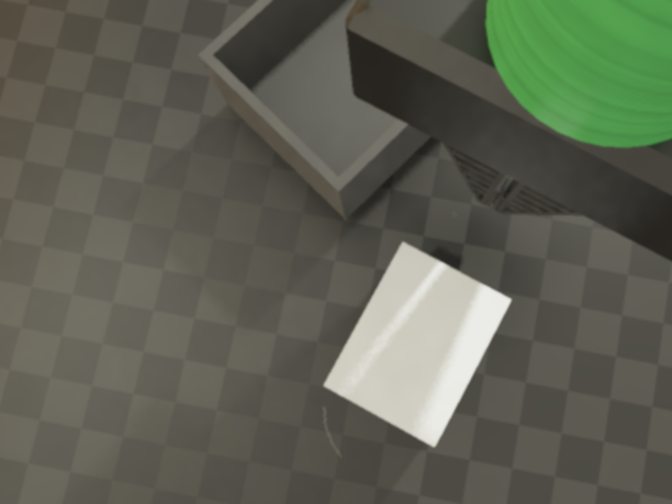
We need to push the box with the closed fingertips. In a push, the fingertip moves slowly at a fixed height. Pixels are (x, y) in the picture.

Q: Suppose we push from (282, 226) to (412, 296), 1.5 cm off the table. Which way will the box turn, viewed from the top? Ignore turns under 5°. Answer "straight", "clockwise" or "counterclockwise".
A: clockwise
